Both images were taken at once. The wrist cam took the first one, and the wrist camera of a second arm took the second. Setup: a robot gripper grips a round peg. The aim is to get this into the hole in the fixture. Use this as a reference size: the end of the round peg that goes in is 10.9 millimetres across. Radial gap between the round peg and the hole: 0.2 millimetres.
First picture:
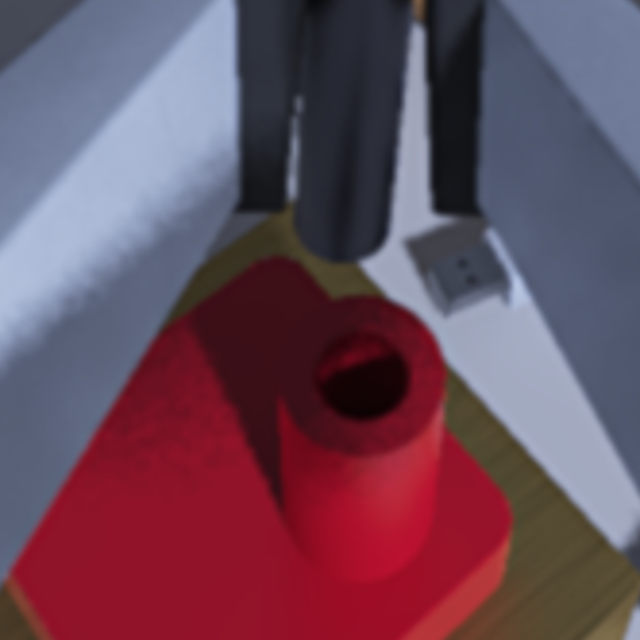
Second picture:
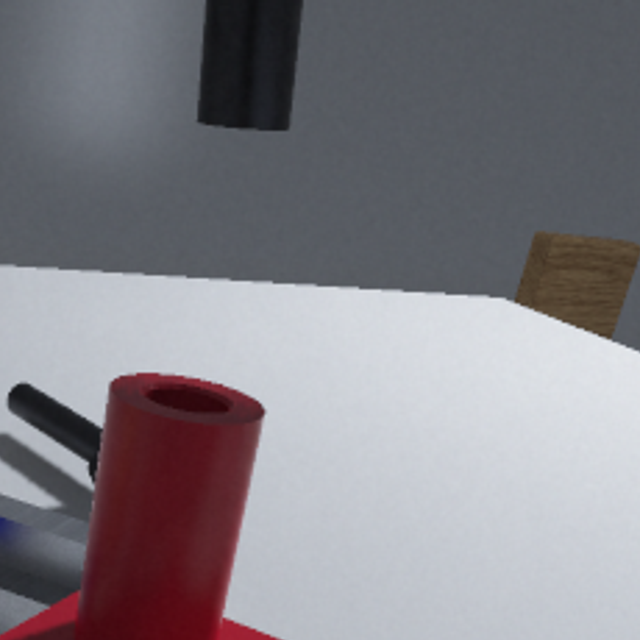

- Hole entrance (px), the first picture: [362, 372]
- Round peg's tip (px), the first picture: [342, 221]
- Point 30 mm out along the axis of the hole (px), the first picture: [365, 240]
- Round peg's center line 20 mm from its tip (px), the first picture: [351, 98]
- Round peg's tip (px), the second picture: [243, 125]
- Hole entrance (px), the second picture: [187, 397]
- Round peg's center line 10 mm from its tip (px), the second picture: [251, 28]
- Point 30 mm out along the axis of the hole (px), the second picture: [230, 153]
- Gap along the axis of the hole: 33.4 mm
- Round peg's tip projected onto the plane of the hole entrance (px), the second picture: [193, 404]
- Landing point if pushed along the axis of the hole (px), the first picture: [341, 370]
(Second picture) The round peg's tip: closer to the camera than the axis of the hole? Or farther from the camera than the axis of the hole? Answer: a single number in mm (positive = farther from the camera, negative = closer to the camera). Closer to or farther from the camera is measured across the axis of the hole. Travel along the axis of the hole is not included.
-2.4
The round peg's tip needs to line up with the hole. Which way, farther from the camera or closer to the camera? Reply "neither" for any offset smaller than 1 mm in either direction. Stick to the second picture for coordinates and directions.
Farther
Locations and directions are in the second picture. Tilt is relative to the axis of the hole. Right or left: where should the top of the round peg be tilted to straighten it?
right
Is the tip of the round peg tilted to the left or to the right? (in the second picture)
The tip is tilted to the right.
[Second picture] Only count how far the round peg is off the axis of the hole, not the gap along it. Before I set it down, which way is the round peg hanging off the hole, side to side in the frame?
Right
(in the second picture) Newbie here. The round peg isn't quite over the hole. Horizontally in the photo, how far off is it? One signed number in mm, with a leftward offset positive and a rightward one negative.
-0.9 mm
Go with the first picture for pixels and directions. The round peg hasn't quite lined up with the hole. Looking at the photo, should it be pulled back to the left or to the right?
It should be pulled back to the right.
